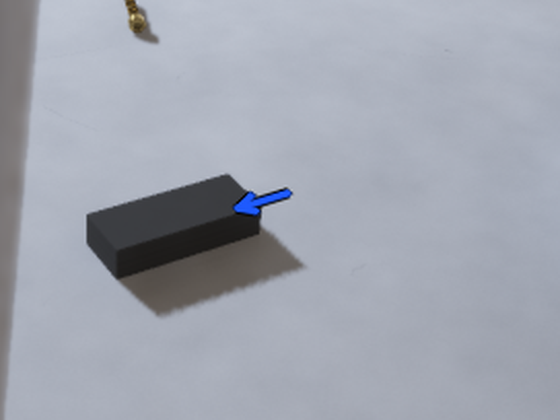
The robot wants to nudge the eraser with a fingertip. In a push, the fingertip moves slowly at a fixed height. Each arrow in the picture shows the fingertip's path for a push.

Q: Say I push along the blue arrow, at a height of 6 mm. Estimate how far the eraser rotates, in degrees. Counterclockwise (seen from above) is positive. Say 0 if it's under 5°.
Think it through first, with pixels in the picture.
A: The push goes from (287, 193) to (238, 208).
In the picture, it goes mostly left.
The center of mass is at (174, 224).
The push's line passes through the center of mass.
Pushing left, through the center of mass, slides it with almost no turn.
Answer: 0
